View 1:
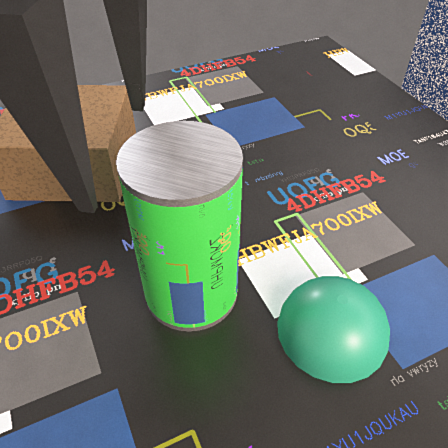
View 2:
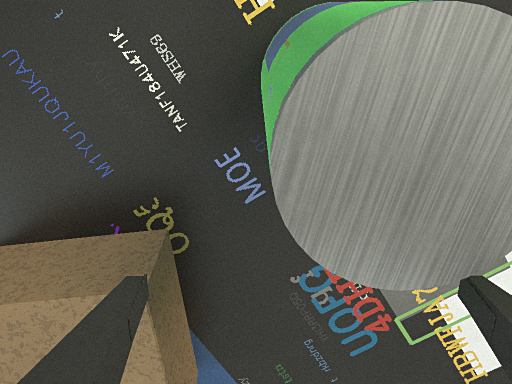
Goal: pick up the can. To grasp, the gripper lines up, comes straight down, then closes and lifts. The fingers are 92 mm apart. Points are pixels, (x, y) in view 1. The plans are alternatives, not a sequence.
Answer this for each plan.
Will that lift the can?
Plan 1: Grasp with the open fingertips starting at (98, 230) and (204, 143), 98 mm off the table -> Yes
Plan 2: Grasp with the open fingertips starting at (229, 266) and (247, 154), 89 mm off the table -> No
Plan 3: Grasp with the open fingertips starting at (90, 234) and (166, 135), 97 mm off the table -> No
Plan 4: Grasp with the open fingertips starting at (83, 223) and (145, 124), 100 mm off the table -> No
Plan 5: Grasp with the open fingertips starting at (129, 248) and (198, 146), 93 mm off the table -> Yes
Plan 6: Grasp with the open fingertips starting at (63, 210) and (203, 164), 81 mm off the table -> No
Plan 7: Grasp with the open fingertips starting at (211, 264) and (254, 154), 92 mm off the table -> No
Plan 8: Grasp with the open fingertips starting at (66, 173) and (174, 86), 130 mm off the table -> No
